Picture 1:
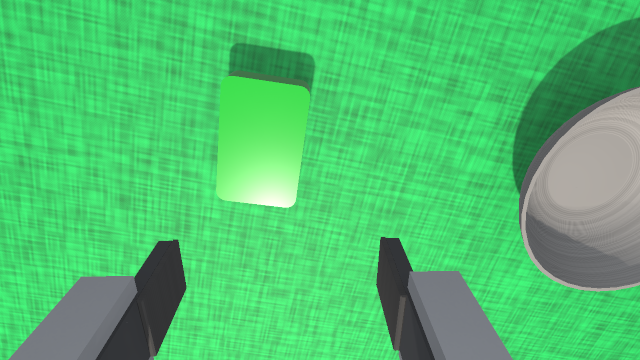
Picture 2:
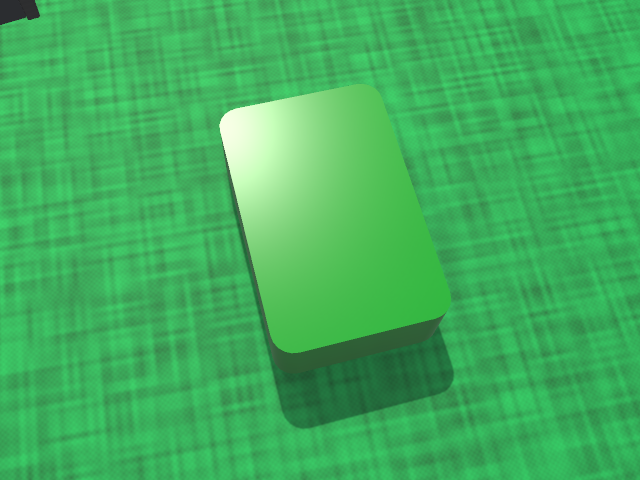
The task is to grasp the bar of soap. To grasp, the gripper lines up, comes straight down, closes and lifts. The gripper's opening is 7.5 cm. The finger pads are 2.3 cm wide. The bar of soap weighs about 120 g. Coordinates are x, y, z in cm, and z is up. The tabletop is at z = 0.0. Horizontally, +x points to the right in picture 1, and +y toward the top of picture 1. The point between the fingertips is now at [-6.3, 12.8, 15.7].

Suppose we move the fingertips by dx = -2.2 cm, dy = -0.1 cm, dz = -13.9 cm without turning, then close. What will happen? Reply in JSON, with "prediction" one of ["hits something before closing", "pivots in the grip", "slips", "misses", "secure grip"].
{"prediction": "secure grip"}

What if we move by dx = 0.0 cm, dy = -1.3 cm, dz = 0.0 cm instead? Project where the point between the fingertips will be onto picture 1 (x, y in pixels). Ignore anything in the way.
[282, 289]

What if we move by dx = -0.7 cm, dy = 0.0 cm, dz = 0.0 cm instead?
[262, 263]

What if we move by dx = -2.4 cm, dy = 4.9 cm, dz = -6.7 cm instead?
[238, 99]

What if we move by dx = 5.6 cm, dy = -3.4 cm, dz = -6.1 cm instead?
[385, 245]

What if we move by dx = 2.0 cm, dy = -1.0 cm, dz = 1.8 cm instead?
[336, 315]

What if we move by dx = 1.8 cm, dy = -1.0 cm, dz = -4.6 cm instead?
[323, 223]

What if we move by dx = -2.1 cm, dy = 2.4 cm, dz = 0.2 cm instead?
[217, 212]

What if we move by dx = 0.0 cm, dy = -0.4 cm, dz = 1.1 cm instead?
[280, 291]
